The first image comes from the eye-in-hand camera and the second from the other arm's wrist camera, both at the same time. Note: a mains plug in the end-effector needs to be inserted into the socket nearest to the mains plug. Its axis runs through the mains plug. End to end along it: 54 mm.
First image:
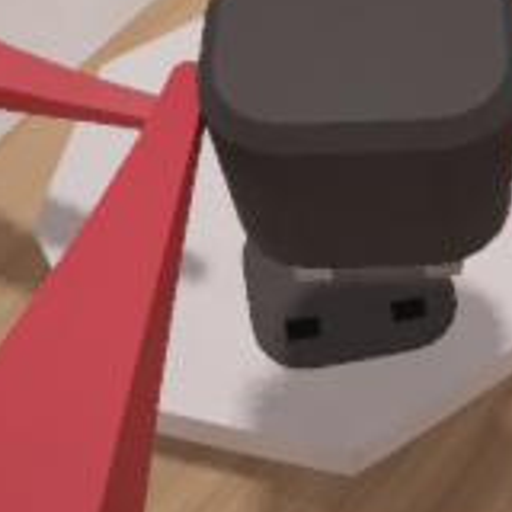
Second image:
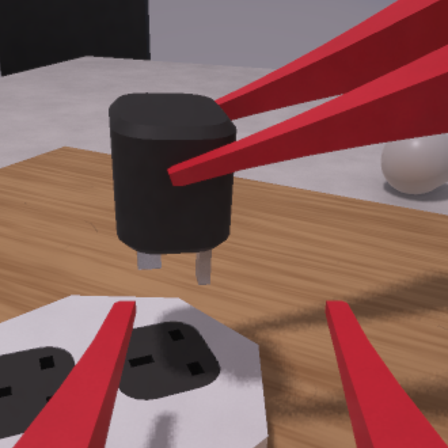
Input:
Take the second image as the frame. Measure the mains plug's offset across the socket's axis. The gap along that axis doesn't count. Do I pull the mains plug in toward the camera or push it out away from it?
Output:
Pull it in toward the camera, 7.1 mm.

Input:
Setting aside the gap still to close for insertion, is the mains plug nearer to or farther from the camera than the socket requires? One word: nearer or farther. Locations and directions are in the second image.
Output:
farther

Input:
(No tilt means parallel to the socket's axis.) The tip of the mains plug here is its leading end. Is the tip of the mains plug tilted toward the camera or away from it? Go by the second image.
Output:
away

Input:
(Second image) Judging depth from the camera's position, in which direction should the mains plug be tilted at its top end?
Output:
Away from the camera's position

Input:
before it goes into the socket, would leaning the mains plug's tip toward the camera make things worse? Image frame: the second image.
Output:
no

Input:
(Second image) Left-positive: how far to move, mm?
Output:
4.3 mm

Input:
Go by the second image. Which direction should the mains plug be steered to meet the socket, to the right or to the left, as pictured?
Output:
It should be steered to the left.

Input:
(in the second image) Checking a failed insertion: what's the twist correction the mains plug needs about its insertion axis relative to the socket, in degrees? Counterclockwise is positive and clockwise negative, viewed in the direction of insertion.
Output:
11°

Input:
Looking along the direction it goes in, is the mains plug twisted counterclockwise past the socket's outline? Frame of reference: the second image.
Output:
No.

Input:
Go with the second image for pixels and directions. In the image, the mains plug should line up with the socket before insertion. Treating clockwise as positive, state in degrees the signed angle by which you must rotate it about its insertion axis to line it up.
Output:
-11°
